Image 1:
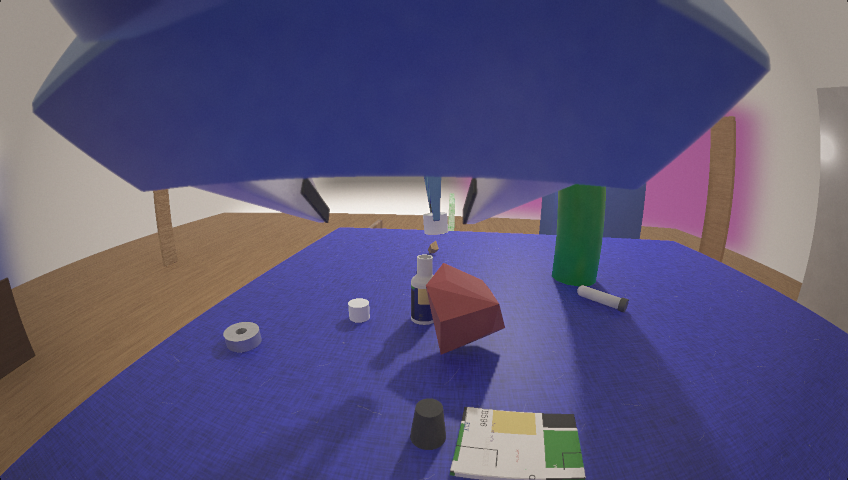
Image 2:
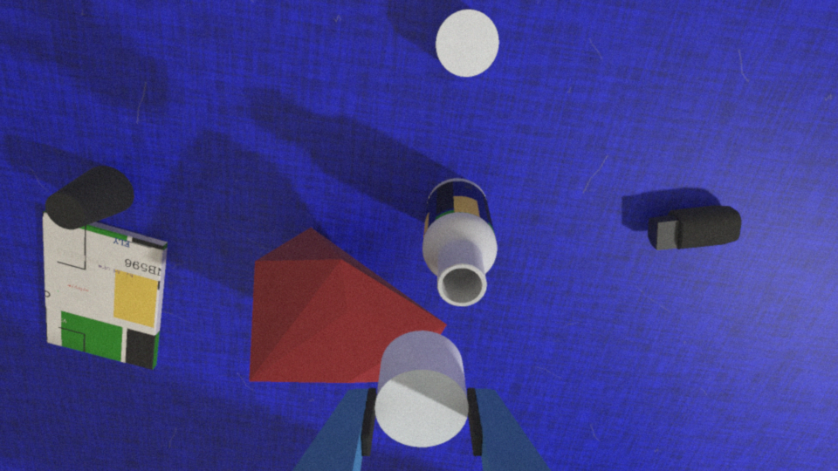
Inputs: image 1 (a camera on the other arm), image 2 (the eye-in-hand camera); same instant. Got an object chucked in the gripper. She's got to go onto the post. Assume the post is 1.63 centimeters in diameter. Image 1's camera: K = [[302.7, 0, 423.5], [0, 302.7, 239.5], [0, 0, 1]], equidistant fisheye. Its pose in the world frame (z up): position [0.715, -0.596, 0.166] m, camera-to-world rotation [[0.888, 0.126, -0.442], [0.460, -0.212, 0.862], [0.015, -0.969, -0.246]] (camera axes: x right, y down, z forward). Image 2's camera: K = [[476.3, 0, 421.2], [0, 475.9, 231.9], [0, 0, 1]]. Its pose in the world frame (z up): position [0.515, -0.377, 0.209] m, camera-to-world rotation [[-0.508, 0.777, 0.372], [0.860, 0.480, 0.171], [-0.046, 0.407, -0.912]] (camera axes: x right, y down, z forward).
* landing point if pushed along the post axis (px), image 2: (425, 310)
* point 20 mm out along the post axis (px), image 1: (425, 238)
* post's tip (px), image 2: (461, 285)
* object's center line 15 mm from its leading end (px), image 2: (421, 400)
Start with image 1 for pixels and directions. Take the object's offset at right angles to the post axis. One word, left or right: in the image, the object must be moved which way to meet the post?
left
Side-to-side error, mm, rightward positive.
11 mm
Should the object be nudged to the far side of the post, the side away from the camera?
Yes
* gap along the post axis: 28 mm
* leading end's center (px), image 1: (436, 232)
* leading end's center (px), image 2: (421, 366)
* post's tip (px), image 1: (424, 256)
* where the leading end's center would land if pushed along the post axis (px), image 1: (435, 260)
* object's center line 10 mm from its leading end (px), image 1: (435, 222)
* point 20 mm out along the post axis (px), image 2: (463, 320)
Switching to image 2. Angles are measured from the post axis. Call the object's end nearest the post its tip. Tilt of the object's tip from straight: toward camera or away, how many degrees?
Away, 5°
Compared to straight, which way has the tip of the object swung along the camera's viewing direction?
Away from the camera
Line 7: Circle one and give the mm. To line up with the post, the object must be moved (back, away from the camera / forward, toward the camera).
Forward, toward the camera, 10 mm
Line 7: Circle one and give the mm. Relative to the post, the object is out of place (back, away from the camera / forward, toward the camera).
Back, away from the camera, 10 mm
